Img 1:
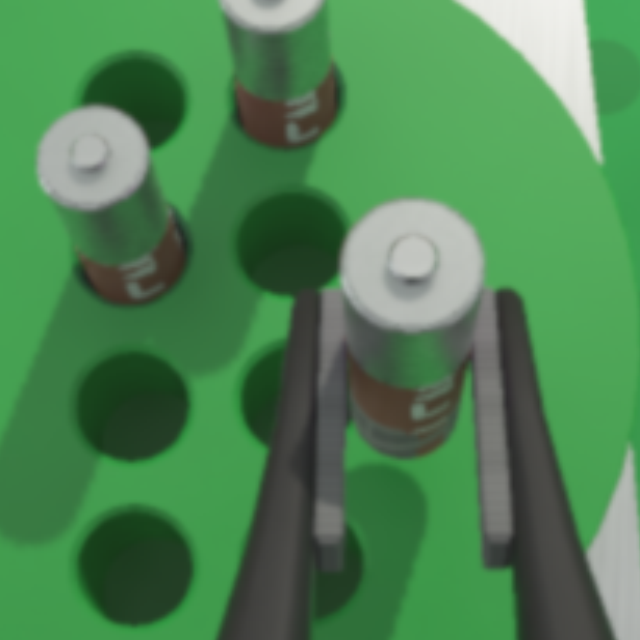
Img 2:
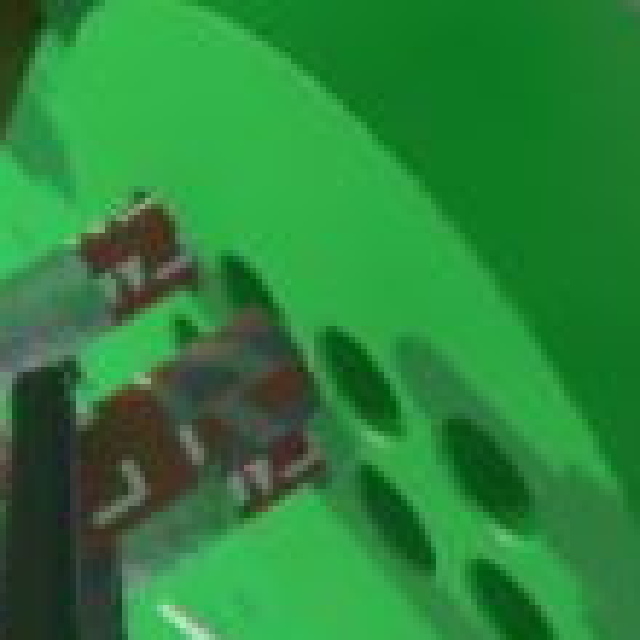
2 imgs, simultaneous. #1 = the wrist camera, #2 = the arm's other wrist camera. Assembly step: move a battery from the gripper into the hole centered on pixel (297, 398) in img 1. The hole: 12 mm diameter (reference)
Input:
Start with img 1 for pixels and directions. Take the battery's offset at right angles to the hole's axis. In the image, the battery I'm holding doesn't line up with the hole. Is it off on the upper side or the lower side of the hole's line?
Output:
lower

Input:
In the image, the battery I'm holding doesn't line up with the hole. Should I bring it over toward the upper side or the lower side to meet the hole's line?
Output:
upper

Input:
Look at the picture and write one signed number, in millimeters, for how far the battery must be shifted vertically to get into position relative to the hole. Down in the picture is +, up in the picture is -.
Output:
-3.1 mm

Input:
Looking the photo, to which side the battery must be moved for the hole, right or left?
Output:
Left

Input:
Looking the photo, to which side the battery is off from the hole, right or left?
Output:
Right

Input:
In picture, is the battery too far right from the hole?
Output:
Yes
